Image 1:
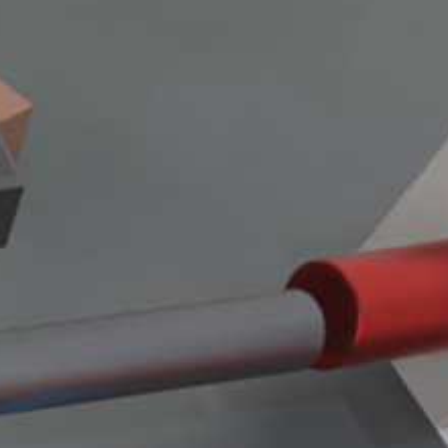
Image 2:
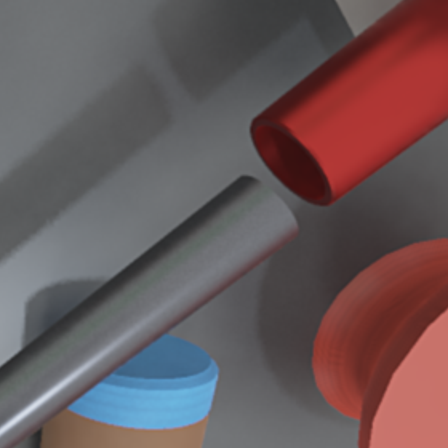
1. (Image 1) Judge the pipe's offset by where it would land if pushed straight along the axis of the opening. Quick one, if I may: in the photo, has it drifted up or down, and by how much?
Down, 2.2 mm

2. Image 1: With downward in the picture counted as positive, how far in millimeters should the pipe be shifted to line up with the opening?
-2.2 mm

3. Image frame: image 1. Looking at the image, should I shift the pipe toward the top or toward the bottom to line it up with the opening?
Shift it toward the top of the image.

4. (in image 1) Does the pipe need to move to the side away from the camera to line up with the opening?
Yes

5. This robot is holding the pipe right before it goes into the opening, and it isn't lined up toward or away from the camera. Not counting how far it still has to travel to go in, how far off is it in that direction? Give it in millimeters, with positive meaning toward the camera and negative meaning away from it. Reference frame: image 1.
+3.6 mm
